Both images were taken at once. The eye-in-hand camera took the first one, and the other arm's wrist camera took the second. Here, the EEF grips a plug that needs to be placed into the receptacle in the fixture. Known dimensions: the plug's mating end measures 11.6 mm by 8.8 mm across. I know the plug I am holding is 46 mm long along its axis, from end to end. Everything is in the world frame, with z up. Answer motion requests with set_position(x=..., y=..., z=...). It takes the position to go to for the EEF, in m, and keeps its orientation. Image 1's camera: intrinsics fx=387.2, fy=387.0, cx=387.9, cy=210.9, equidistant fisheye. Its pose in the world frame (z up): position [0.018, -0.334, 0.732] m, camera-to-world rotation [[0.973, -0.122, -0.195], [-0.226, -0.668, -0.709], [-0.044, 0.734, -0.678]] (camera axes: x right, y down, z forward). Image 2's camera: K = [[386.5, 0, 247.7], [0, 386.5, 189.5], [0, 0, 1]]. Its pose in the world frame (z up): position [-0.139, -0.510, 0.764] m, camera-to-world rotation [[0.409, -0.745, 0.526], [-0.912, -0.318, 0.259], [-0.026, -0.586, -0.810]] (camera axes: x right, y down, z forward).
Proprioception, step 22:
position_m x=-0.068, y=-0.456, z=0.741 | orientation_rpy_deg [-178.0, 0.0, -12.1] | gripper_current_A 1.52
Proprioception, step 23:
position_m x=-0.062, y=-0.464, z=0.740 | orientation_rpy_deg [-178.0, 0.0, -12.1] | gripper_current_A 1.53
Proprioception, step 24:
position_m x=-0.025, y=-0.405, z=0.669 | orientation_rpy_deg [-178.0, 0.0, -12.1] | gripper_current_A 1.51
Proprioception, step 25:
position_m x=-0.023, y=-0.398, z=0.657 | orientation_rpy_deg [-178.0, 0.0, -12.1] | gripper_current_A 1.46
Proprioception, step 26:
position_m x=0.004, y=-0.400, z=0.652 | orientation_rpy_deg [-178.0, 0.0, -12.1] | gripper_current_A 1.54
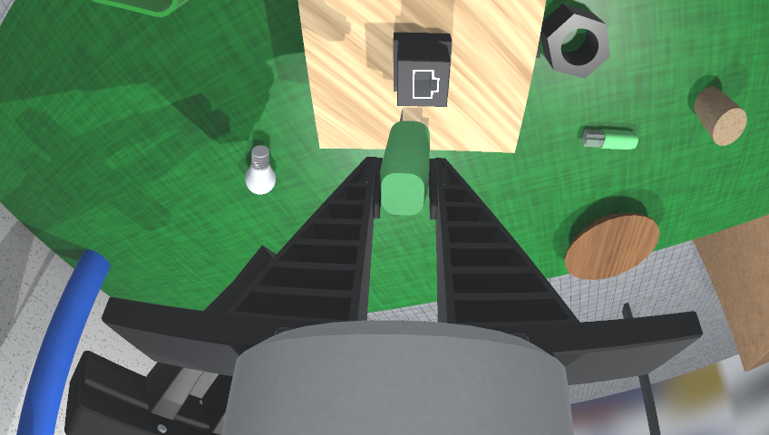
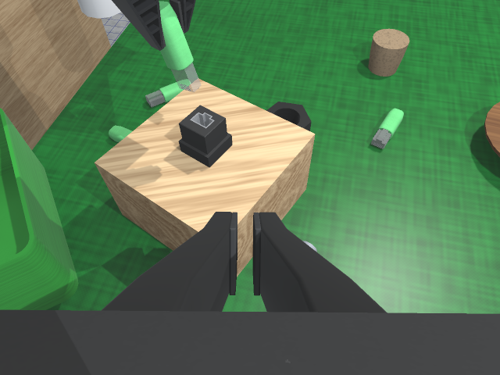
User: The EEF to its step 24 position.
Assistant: set_position(x=-0.025, y=-0.405, z=0.669)

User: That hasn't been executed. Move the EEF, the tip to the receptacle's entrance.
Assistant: set_position(x=0.008, y=-0.401, z=0.623)

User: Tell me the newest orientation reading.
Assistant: [-178.0, 0.0, -12.1]

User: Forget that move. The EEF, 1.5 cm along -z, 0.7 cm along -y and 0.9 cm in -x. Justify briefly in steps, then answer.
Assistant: Now at x=0.004, y=-0.400, z=0.652
Move by x=-0.009, y=-0.007, z=-0.015
x: 0.004 - 0.009 = -0.005
y: -0.400 - 0.007 = -0.407
z: 0.652 - 0.015 = 0.637
So: set_position(x=-0.005, y=-0.407, z=0.637)
